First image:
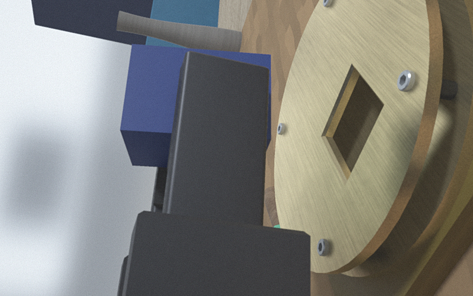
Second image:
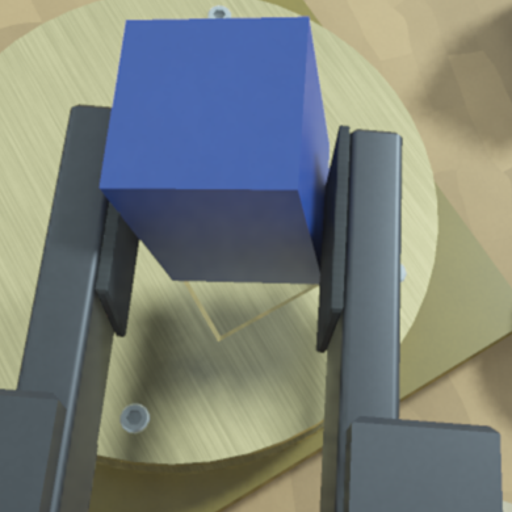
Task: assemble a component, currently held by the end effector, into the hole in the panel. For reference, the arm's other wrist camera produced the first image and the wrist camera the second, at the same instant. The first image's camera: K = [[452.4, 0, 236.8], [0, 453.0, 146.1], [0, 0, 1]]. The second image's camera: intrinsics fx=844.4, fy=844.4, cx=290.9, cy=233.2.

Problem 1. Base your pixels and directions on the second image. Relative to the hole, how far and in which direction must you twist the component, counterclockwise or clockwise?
Twist it 34.6° counterclockwise.
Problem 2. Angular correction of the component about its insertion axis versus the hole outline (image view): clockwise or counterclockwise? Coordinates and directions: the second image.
counterclockwise
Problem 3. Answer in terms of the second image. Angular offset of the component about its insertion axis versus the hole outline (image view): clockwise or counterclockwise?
clockwise
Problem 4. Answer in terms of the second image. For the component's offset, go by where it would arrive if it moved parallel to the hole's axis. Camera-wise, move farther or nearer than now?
Farther
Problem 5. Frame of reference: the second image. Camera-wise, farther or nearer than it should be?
Nearer
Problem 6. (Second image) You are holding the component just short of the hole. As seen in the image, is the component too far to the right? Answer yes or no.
Yes
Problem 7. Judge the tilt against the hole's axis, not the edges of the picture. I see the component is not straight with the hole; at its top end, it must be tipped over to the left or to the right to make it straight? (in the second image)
It must be tipped to the right.
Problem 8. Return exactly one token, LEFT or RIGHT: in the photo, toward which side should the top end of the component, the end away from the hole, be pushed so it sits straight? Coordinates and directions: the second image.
RIGHT
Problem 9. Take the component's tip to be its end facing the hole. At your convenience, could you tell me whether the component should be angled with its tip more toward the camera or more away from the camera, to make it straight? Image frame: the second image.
Toward
